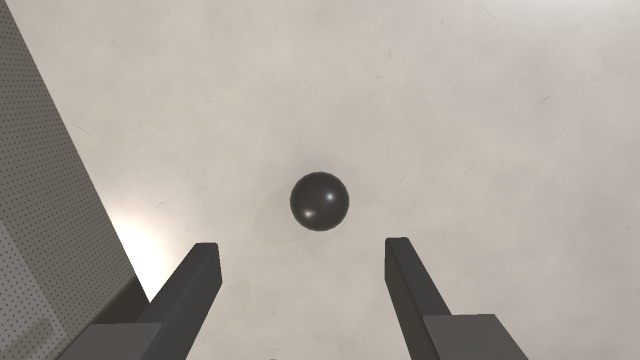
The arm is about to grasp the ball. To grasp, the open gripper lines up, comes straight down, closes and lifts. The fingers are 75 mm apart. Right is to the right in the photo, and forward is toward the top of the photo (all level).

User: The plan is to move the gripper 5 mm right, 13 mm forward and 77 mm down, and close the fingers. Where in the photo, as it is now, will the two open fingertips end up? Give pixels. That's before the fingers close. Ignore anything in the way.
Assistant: (259, 186) and (371, 183)

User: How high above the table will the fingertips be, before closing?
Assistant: 9 mm

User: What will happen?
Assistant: It's held firmly, and lifts cleanly.

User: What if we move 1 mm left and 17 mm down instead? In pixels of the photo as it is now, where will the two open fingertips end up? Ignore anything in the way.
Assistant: (228, 246) and (376, 241)

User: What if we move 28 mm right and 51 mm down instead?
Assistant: (290, 219) and (414, 216)

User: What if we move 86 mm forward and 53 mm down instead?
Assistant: (235, 69) and (374, 65)

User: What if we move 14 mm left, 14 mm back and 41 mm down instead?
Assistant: (217, 248) and (345, 245)

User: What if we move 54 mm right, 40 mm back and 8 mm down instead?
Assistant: (336, 324) and (482, 320)

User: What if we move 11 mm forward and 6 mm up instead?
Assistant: (215, 247) and (387, 242)

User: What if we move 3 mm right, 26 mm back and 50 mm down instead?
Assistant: (251, 259) and (372, 255)

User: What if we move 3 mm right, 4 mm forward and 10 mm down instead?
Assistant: (231, 244) and (386, 240)
